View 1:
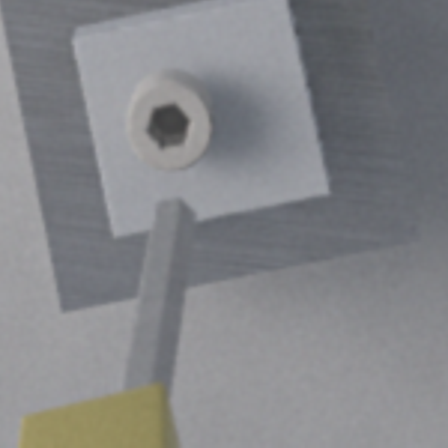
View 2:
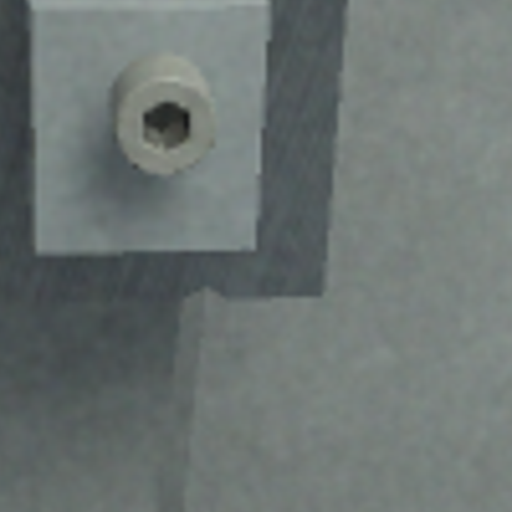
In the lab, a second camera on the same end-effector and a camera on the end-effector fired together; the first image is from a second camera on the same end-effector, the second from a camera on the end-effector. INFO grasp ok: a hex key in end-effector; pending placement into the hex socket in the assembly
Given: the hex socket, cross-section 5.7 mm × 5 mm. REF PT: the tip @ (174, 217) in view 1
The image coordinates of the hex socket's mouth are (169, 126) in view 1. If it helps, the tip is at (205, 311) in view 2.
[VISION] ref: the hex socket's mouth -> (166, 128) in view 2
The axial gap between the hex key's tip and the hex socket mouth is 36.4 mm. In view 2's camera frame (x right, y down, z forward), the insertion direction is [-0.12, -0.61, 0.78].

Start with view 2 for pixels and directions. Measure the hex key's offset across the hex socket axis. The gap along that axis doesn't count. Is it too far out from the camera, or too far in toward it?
Too far out from the camera, 2 mm.

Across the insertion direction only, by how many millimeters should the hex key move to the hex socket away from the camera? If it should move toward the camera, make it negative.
-2 mm
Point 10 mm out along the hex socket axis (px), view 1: (166, 148)
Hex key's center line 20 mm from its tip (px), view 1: (157, 320)
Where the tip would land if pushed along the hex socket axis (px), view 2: (162, 147)
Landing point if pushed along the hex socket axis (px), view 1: (186, 126)

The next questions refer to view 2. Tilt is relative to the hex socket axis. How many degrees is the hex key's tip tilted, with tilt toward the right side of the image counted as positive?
8°

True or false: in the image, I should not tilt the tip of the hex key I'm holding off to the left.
False

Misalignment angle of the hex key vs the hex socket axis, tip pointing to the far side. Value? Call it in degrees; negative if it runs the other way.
+7
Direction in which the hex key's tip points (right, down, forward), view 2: [0.04, -0.54, 0.84]
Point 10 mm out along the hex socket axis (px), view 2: (177, 168)
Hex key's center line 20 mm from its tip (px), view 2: (196, 406)

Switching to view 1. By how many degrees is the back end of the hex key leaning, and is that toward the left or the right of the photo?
2°, toward the left.

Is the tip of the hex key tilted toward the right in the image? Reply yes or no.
yes
